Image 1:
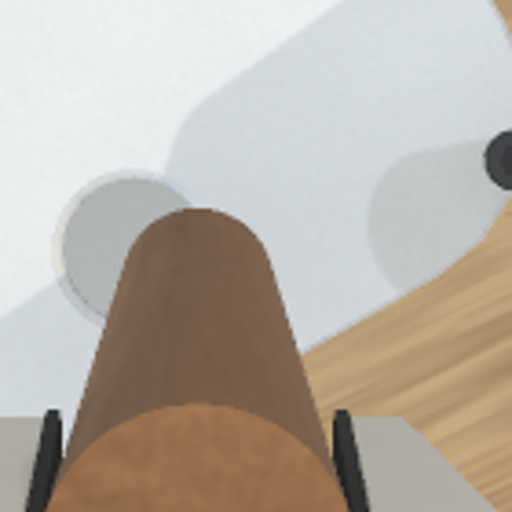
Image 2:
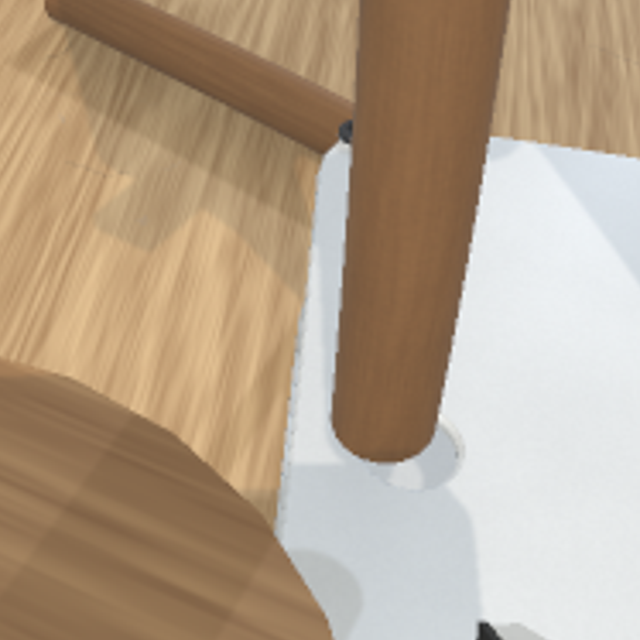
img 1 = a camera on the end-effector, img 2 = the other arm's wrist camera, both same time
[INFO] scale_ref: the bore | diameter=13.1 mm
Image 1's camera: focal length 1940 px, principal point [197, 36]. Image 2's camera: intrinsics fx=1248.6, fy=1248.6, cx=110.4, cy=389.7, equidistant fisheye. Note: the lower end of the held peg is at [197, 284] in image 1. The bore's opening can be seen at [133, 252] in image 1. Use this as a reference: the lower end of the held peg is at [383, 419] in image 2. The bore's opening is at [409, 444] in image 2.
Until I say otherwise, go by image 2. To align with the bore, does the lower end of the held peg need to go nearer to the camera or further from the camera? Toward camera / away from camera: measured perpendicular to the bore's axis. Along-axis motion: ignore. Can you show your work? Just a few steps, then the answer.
Tip at [383, 419], bore at [409, 444]
Gap along the axis ≈ 10.1 mm
Pushed straight in, it lands at [371, 471]
Its miss has a component of 34.7 px nearer to the camera
Scale that way ≈ 6.03 px/mm
Offset = 34.7 / 6.03 = 5.8 mm
Answer: Further
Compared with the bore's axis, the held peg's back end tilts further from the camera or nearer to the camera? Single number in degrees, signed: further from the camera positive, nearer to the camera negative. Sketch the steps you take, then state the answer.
Tip at [383, 419]
50 mm back along its center line: [425, 93]
If it were straight, that would be at [457, 71]
The difference has a component of 27.0 px nearer to the camera
At about 5.9 px/mm, that's 27.0 / 5.9 = 4.6 mm
Its back end leans asin(4.6 / 50) = 5° that way, so its tip points further from the camera
Answer: -5
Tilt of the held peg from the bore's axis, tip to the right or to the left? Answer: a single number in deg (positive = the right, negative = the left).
3
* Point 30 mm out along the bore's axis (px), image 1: [78, 293]
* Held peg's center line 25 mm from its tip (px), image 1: [197, 330]
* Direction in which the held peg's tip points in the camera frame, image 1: [0.00, 0.00, 1.00]
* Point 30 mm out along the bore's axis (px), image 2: [453, 275]
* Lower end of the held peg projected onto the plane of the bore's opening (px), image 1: [209, 270]
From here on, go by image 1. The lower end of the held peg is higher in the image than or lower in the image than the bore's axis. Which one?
Lower
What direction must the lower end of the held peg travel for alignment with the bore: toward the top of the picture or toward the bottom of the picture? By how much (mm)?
1.6 mm up
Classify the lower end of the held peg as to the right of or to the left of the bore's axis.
Right
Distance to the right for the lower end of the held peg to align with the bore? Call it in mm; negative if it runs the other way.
-6.8
